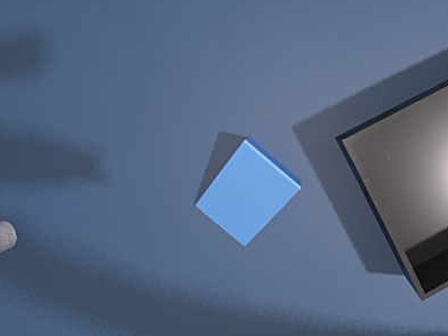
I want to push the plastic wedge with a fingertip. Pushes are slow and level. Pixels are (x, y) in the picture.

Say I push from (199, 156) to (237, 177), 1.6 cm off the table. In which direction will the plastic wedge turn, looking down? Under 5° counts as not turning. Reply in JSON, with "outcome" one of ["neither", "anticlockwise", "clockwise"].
{"outcome": "neither"}
